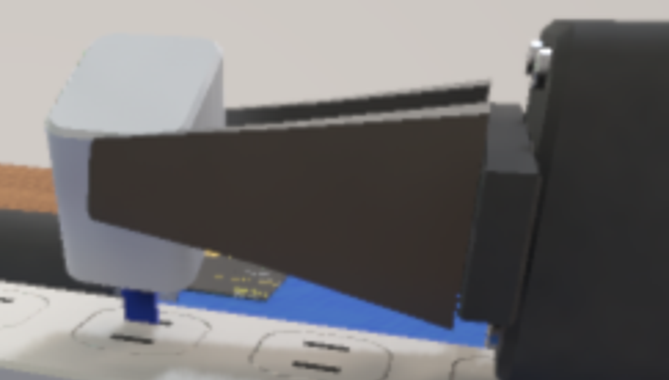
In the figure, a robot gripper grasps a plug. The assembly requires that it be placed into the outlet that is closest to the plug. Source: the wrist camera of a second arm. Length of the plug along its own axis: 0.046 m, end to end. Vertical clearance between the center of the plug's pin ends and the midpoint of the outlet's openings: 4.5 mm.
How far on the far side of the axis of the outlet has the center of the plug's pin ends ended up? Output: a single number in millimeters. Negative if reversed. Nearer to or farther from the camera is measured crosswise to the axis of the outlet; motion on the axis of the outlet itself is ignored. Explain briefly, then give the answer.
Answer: Tip at x=151, y=298, outlet at x=141, y=329
Gap along the axis ≈ 4.5 mm
Pushed straight in, it lands at x=150, y=321
Its miss has a component of 8.9 px away from the camera
Scale that way ≈ 1.53 px/mm
Offset = 8.9 / 1.53 = 5.8 mm
Answer: 5.8
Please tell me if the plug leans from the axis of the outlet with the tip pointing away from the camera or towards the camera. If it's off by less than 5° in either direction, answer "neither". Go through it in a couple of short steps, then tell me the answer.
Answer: If it were straight, the plug would be seen about 75° from end-on
It's seen about 47° from end-on
Its top leans 75 - 47 = 28° towards the camera, so its tip points away from the camera
Answer: Away
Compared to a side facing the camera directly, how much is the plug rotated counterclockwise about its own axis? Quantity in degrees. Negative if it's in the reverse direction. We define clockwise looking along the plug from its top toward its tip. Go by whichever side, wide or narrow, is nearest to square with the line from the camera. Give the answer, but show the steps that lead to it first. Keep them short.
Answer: Across its tip, its midline runs from x=135, y=296 to x=168, y=300
Square to the camera, that would run from x=135, y=300 to x=168, y=297
So it's rolled about 19° clockwise
Answer: -19
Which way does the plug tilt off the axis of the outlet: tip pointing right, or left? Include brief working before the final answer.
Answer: Tip at x=151, y=298
30 mm back along its center line: x=141, y=167
If it were straight, that would be at x=165, y=135
The difference has a component of 20.8 px left
At about 5.85 px/mm, that's 20.8 / 5.85 = 3.6 mm
Its top leans asin(3.6 / 30) = 7° that way, so its tip points right
Answer: Right
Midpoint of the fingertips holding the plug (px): x=129, y=161
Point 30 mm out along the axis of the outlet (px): x=155, y=165
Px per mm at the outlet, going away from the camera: 1.6
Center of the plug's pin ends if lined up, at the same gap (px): x=143, y=306
